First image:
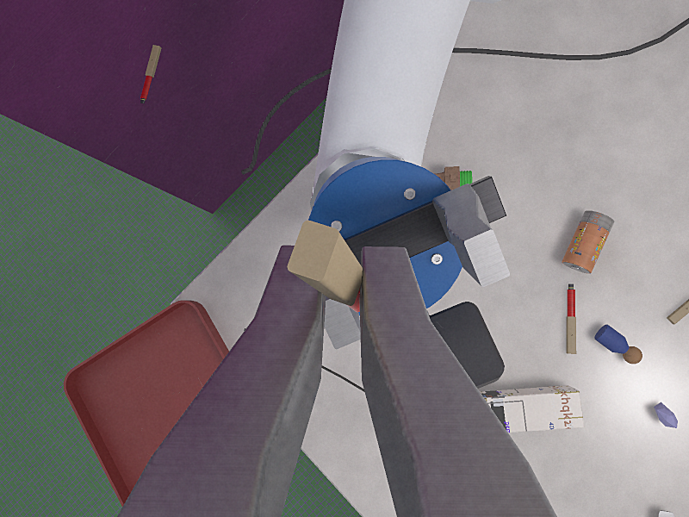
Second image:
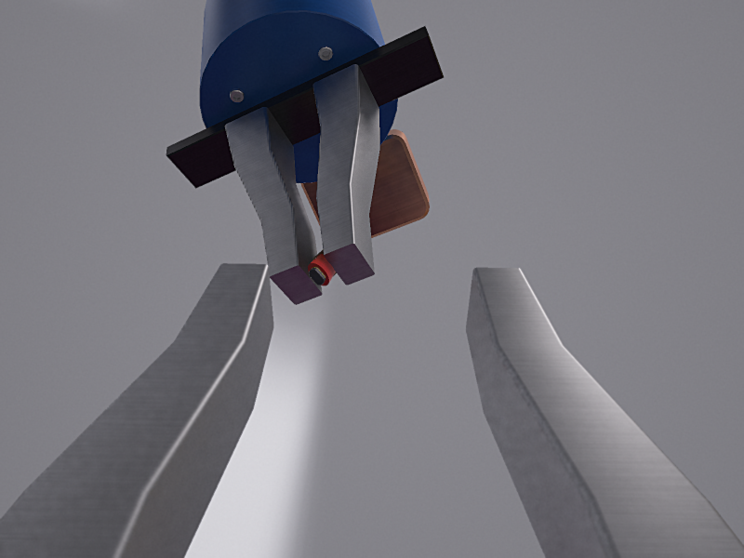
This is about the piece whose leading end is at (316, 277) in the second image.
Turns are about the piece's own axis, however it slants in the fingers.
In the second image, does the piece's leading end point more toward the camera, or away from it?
toward
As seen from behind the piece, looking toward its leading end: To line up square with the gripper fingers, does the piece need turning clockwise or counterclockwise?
counterclockwise
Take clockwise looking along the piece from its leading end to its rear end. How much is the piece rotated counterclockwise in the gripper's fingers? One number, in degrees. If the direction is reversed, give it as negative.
18
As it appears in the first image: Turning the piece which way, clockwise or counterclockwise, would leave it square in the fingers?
counterclockwise
